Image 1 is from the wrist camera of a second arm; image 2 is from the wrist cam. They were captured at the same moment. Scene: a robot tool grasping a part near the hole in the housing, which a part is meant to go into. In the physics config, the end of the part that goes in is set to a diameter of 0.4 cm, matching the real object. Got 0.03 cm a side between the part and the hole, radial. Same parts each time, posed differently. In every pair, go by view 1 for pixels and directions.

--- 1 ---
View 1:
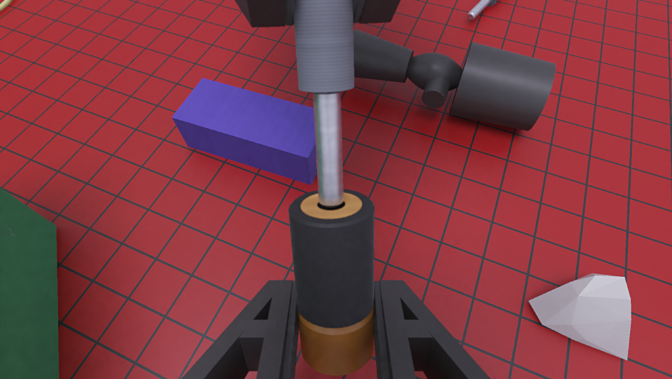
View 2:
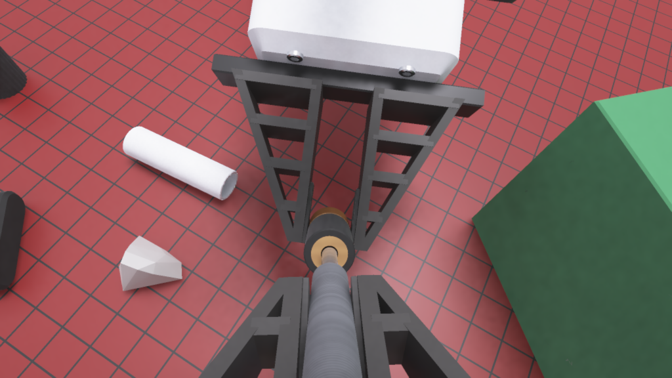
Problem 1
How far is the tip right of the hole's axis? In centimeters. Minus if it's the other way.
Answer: 0.00

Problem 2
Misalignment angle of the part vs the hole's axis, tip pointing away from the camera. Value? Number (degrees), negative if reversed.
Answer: +0.1

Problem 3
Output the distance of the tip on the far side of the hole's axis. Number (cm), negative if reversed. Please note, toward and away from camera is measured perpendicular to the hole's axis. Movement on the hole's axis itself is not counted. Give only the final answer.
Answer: 0.00
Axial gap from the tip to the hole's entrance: 0.02 cm

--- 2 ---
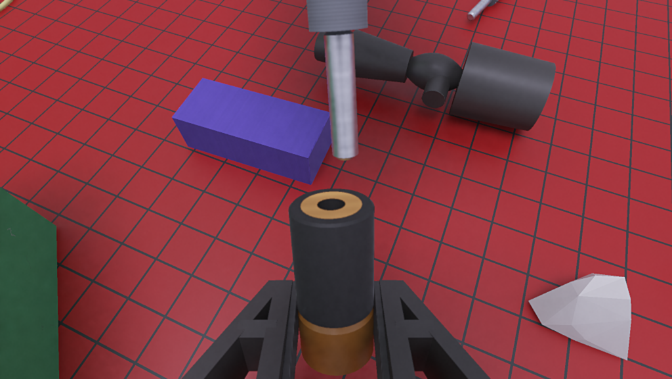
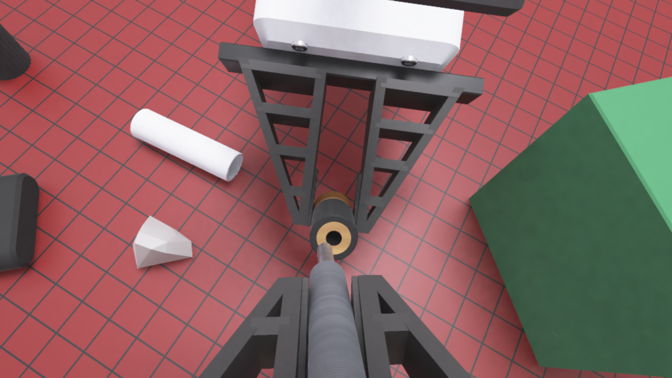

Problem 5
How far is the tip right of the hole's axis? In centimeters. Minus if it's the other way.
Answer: +0.25

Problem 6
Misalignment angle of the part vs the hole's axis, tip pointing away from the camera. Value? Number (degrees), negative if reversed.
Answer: +2.0

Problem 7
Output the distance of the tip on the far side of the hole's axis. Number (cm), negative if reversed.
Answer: +0.05
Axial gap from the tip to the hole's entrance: 0.77 cm

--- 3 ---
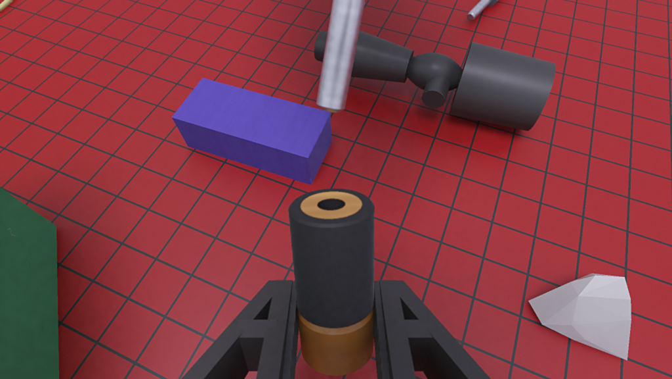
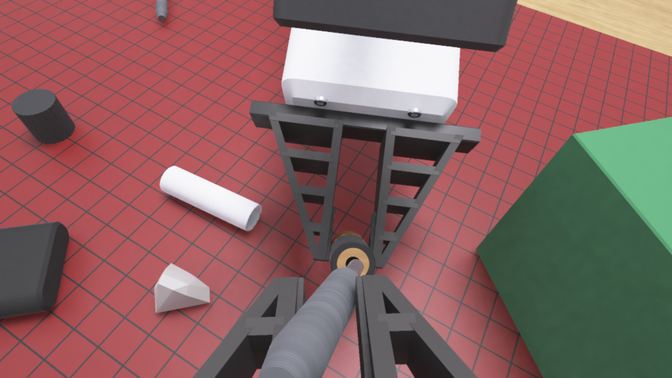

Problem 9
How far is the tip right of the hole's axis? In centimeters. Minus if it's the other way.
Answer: +0.03

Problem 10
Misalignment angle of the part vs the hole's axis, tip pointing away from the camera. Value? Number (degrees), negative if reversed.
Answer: -3.2

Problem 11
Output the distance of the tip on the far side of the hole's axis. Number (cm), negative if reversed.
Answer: -0.24
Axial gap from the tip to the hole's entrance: 1.55 cm

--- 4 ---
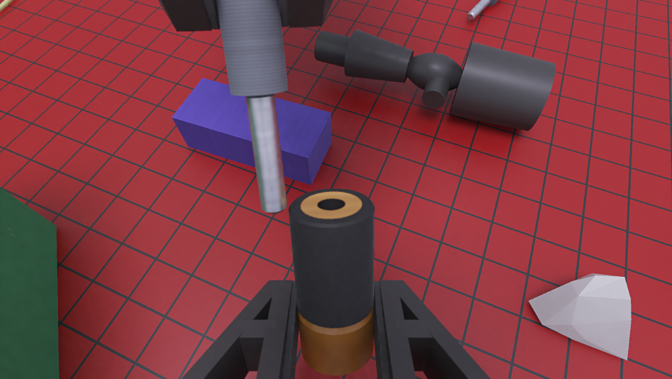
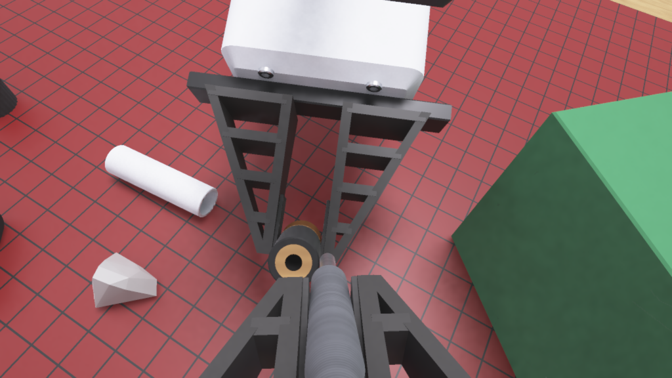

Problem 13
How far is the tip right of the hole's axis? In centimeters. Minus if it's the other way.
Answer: -0.89

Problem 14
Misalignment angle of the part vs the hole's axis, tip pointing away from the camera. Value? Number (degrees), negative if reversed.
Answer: -1.3

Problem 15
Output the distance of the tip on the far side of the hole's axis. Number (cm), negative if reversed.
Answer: -0.09
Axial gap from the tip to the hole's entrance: 0.02 cm
